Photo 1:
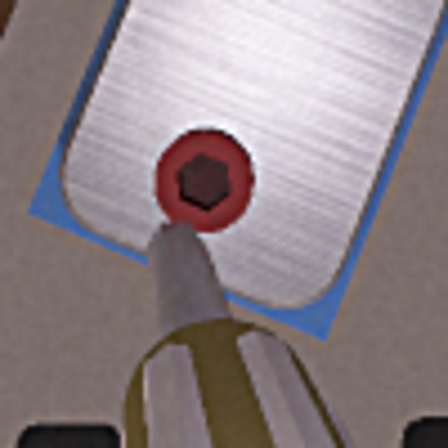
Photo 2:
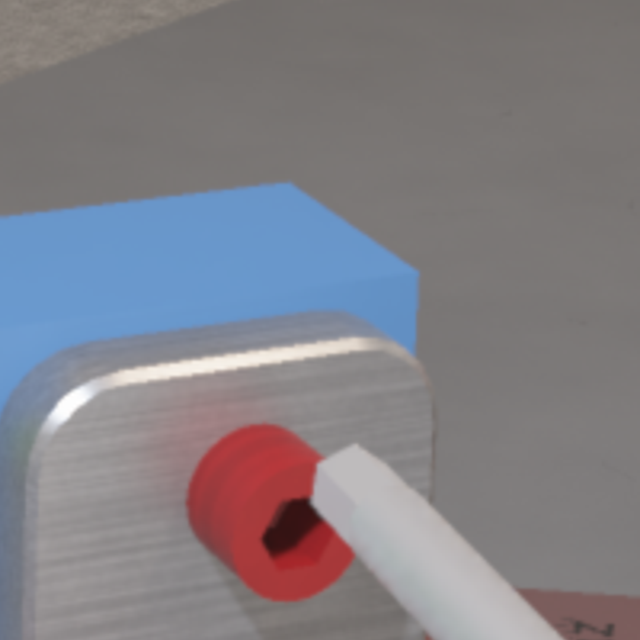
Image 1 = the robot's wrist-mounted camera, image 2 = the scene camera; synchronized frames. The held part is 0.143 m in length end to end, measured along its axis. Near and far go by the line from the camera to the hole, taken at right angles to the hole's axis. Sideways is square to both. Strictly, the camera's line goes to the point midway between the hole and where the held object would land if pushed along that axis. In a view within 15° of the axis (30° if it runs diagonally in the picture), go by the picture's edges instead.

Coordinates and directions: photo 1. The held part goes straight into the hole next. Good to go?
Not yet. Swing the held part's tail end 5 deg to the left and 3 deg toward the top of the picture, pivoting on its tip. Turn it 23 deg clockwise, as seen from its tail end. Shift the held part 3 mm to the right and 7 mm toward the top of the picture. Then push it straight in.
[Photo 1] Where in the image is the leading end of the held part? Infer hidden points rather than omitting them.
(175, 246)
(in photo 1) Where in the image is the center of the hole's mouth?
(203, 182)
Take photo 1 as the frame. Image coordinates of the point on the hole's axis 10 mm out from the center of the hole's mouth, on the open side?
(201, 188)
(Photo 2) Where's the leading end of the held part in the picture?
(346, 481)
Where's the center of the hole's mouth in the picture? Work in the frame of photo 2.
(299, 532)
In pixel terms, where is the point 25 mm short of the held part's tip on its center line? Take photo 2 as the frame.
(457, 598)
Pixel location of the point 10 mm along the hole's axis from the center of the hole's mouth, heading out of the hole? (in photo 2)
(349, 576)
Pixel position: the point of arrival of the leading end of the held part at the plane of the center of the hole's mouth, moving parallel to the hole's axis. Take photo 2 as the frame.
(305, 448)
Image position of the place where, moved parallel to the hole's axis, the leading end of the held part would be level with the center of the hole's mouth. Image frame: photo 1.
(178, 239)
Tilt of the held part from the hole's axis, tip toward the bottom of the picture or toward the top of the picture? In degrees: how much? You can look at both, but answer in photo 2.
Up, 4 deg
